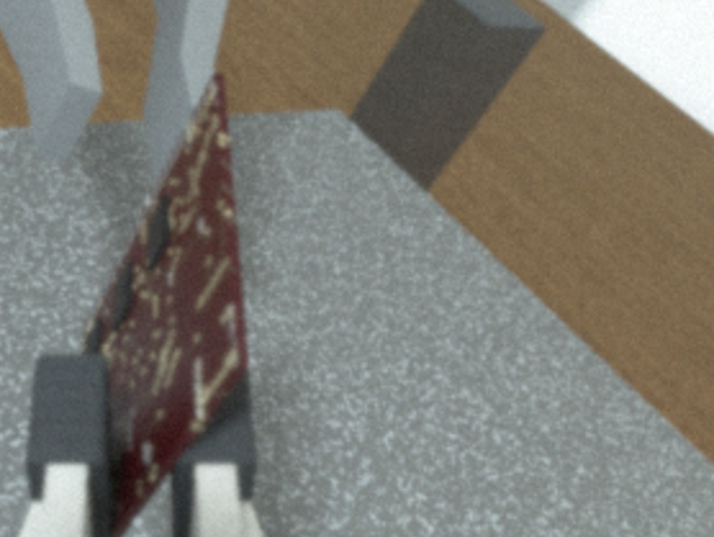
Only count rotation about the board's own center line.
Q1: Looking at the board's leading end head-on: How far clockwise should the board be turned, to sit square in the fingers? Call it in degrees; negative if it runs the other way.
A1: 22

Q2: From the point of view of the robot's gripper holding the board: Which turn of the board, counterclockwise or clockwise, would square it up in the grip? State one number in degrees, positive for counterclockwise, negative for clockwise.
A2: 22

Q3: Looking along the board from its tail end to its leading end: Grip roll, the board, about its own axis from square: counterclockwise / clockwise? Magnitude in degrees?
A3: 22° clockwise

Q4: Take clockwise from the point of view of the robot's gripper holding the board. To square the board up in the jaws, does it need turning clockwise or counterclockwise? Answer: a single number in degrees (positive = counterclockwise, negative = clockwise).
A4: 22
